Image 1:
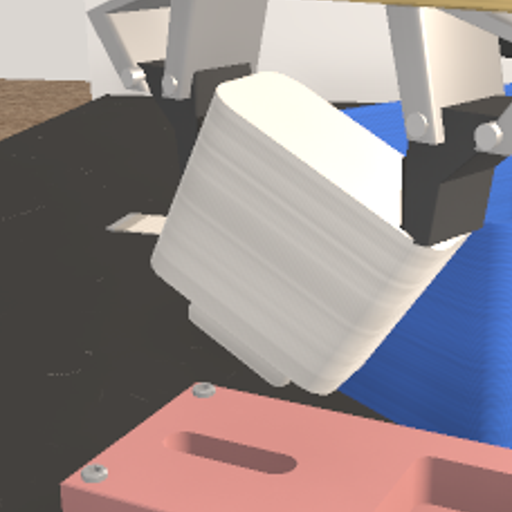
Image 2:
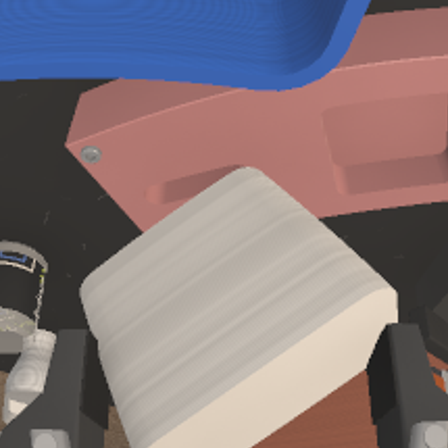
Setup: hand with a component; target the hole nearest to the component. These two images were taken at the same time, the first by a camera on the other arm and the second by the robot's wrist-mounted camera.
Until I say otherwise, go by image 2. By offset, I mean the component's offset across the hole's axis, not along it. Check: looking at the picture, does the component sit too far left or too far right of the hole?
Too far left
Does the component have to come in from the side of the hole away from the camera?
No
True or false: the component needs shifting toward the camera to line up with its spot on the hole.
False
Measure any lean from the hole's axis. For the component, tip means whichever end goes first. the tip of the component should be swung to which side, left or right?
right
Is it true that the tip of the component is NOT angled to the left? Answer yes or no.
no
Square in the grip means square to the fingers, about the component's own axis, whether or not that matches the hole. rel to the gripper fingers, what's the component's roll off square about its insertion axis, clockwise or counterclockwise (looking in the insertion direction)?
counterclockwise
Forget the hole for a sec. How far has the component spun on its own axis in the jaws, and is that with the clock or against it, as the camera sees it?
20 degrees against the clock
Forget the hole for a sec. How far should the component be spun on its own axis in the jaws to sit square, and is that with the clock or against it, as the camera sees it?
20 degrees with the clock
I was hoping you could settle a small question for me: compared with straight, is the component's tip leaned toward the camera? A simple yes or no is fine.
No
